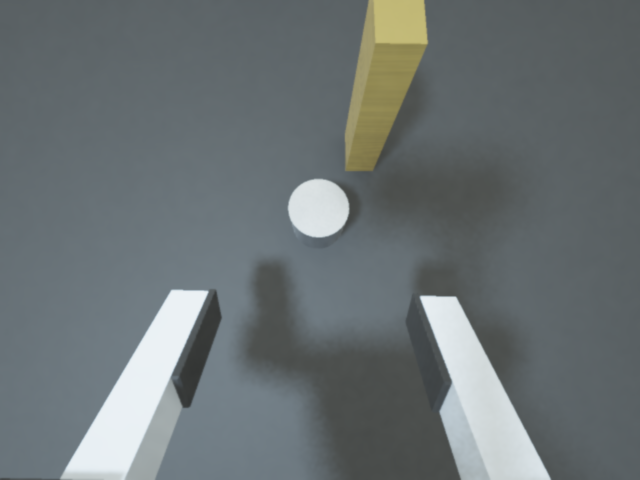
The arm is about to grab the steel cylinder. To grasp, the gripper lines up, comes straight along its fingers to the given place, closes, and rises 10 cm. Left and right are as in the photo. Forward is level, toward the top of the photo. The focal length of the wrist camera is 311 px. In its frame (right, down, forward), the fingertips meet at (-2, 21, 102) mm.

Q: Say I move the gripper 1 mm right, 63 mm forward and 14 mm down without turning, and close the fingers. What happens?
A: The fingers miss it, and close on air.
